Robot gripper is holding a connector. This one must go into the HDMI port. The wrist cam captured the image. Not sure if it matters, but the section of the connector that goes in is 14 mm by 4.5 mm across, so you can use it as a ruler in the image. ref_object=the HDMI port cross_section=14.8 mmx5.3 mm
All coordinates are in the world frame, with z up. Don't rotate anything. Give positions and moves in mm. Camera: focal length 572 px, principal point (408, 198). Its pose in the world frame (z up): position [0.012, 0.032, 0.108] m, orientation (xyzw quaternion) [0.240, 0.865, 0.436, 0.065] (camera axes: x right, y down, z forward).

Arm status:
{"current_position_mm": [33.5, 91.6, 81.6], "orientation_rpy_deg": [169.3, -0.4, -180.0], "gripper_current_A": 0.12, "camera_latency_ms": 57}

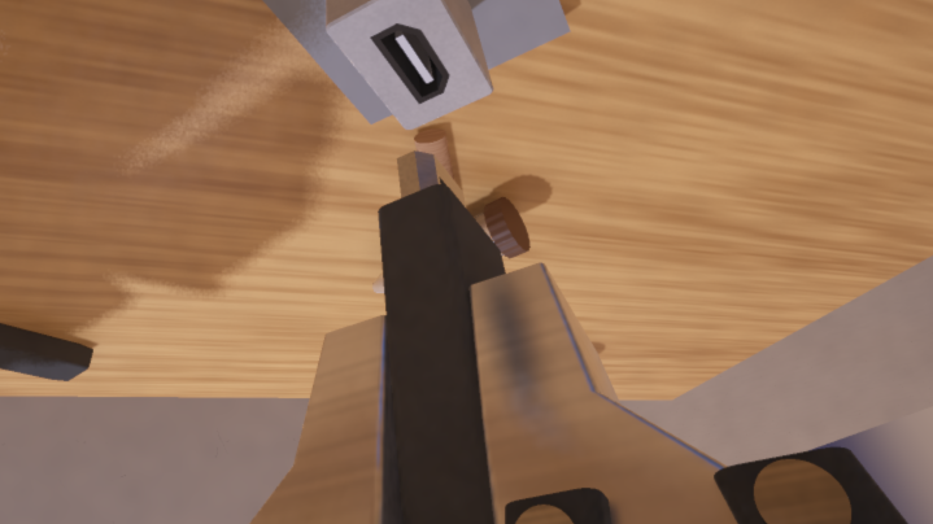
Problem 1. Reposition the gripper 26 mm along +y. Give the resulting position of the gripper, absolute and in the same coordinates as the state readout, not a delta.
[33.5, 117.6, 81.6]
